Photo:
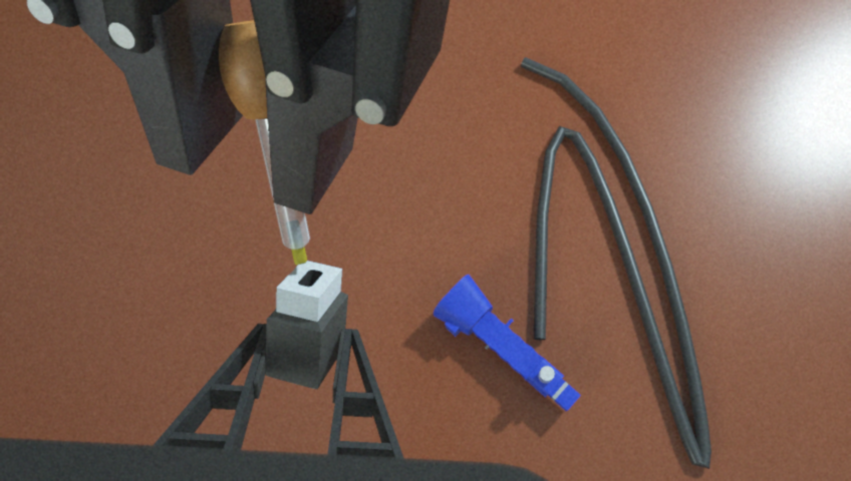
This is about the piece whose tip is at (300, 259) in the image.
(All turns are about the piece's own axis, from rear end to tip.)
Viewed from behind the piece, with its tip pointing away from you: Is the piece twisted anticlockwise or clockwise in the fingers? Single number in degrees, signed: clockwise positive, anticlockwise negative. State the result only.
-29

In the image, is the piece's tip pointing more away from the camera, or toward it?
Away
